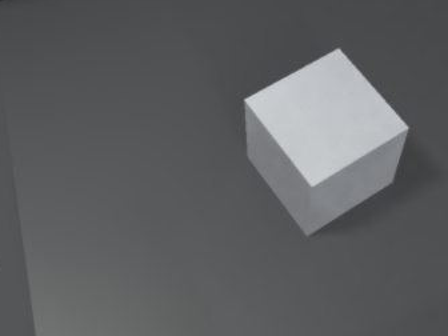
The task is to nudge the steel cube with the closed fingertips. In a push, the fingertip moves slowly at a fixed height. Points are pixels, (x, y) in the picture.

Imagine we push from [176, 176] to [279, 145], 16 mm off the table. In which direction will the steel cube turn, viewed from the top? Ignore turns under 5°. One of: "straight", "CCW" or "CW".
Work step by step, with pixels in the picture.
In the picture, it goes mostly right.
The center of mass is at [322, 143]. Projected to the push's height, it's at [321, 153].
The push's line passes above the center of mass.
Pushing right, above the center of mass, turns it clockwise.
Answer: CW
